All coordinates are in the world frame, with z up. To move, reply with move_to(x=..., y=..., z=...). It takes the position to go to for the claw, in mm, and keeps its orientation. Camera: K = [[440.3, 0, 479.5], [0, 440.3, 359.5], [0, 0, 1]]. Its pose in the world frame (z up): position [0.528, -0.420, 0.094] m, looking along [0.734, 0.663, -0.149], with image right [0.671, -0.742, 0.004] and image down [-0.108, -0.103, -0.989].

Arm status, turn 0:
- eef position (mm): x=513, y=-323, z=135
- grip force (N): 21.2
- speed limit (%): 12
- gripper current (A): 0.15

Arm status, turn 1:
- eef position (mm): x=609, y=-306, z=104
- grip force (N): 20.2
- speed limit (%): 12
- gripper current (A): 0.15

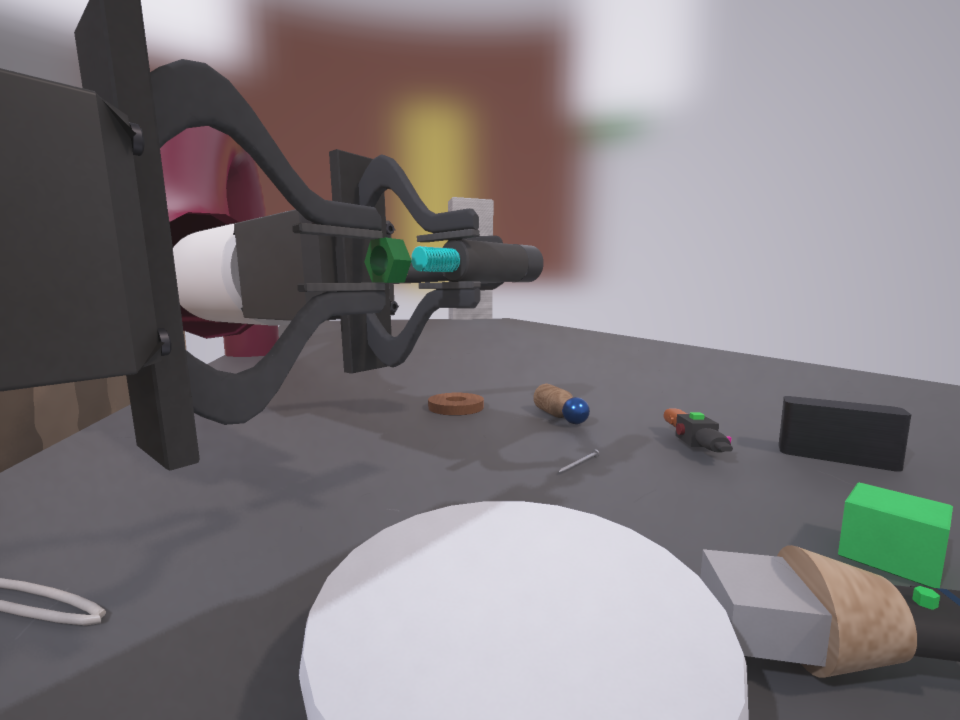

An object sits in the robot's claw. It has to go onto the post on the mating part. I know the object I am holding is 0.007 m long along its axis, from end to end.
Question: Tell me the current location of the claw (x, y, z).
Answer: x=609, y=-306, z=104
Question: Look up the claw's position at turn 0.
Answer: x=513, y=-323, z=135
